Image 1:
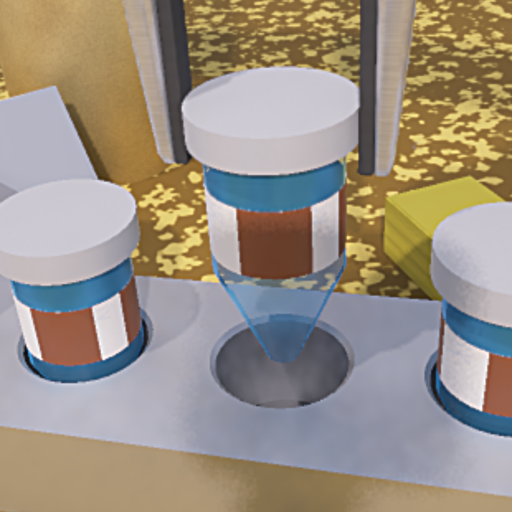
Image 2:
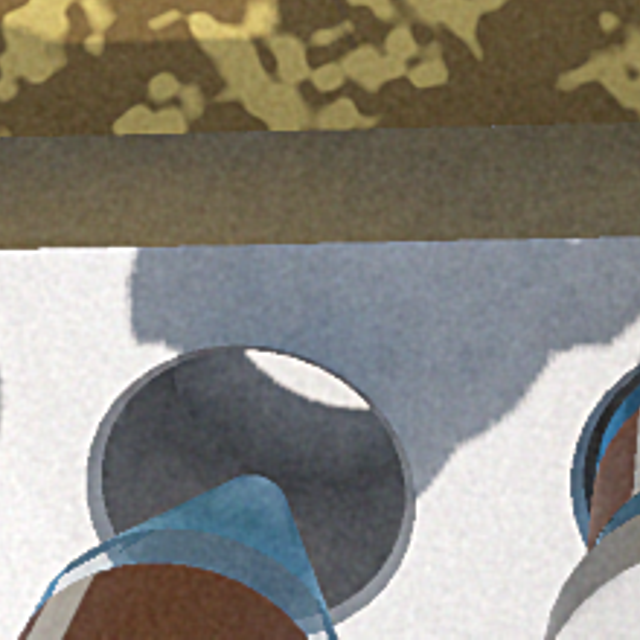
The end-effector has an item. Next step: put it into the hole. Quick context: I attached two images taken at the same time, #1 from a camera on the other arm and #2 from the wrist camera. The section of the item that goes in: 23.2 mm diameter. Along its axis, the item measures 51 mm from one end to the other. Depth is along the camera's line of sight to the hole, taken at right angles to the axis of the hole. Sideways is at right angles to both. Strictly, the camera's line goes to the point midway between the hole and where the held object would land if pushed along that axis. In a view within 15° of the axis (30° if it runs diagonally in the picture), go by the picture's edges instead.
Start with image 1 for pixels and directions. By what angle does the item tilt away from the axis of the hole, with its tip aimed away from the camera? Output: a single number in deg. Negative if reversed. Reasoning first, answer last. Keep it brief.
If it were straight, the item would be seen about 50° from end-on
It's seen about 50° from end-on
Its tail end leans 50 - 50 = 0°
Final answer: 0
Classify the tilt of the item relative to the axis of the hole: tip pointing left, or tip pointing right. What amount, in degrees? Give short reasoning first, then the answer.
Tip at [283, 352]
50 mm back along its center line: [271, 104]
If it were straight, that would be at [272, 104]
The difference has a component of 0.8 px left
At about 6.44 px/mm, that's 0.8 / 6.44 = 0.1 mm
Its tail end leans asin(0.1 / 50) = 0° that way
Final answer: 0 deg
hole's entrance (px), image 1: [281, 357]
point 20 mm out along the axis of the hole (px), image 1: [277, 270]
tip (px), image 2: [252, 506]
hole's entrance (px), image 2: [250, 496]
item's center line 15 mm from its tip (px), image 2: [205, 621]
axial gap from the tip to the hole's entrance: 1.4 mm
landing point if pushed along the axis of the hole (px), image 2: [256, 497]
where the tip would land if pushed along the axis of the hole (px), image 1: [283, 358]
